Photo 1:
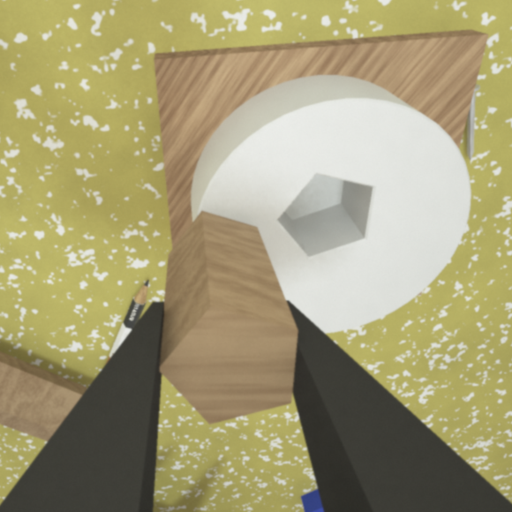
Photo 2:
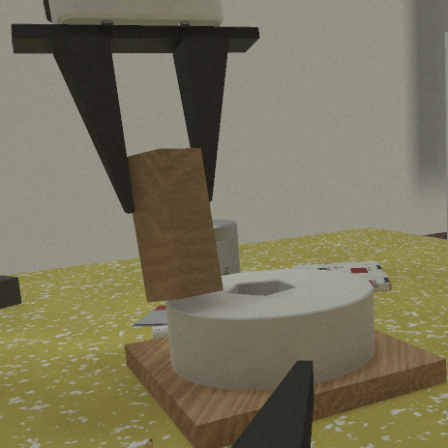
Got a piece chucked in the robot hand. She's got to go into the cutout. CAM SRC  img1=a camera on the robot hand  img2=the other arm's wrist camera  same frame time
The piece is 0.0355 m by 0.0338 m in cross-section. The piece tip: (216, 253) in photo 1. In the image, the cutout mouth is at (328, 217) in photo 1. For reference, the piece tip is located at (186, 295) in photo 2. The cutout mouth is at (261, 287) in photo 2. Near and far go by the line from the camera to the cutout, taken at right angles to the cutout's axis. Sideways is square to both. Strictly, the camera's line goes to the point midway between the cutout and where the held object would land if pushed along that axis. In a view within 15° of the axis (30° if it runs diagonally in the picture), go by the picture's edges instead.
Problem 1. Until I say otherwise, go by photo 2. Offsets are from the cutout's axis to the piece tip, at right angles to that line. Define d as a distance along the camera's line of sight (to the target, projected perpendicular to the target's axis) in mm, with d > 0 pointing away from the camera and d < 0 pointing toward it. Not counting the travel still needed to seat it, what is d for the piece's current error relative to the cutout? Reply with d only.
-24.0
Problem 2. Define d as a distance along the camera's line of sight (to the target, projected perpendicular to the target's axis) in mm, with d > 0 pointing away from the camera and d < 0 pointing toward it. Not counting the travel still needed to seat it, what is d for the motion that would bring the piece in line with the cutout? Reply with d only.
24.0
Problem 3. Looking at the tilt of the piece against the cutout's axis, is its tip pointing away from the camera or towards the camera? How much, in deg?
9° towards
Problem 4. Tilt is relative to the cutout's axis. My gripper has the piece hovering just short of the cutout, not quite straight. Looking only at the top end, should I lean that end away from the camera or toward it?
Toward the camera.
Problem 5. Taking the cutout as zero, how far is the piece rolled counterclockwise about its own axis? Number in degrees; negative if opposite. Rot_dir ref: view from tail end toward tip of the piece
-3
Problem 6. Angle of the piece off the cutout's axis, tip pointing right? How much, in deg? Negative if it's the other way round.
5
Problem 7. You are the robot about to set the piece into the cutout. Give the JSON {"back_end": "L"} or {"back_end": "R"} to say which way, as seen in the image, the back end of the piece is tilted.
{"back_end": "L"}
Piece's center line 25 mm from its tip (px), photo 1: (221, 285)
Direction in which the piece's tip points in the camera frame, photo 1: [0.00, -0.37, 0.93]
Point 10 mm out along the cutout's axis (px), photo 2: (260, 268)
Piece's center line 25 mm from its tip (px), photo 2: (178, 244)
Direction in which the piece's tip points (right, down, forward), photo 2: [0.15, 0.99, 0.05]
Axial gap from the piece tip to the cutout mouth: 4.5 mm
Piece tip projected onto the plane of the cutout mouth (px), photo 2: (187, 304)
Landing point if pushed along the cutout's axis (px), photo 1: (215, 247)
